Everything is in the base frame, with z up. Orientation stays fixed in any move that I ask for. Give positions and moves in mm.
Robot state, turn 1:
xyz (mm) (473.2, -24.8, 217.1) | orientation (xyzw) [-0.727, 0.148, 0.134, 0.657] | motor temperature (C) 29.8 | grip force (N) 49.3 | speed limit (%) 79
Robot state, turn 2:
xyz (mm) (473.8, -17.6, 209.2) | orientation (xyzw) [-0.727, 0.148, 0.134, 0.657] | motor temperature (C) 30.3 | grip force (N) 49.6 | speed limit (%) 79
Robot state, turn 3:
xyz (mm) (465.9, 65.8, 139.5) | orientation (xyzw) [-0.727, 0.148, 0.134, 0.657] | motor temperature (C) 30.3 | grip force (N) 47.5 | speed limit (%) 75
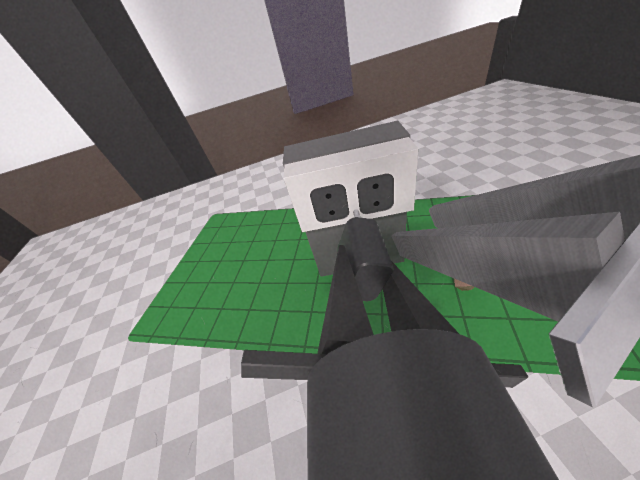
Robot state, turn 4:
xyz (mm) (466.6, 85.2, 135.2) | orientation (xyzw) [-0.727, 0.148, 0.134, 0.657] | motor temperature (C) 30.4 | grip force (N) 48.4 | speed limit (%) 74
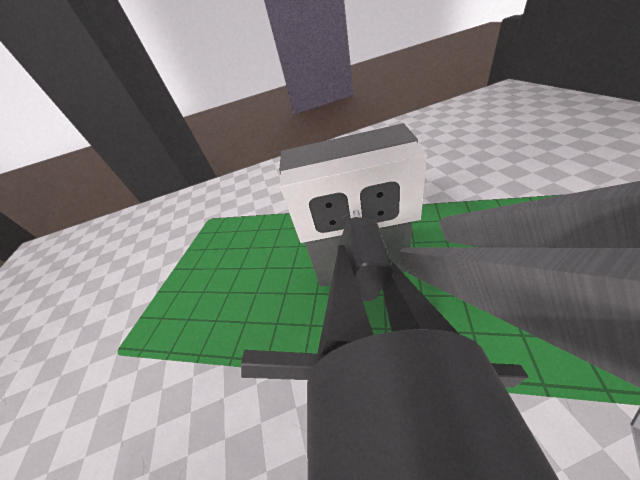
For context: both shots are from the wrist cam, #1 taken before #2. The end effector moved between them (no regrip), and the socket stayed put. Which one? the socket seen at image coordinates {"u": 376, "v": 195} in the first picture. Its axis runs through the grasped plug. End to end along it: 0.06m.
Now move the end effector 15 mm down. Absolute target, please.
(466.6, 85.2, 120.2)
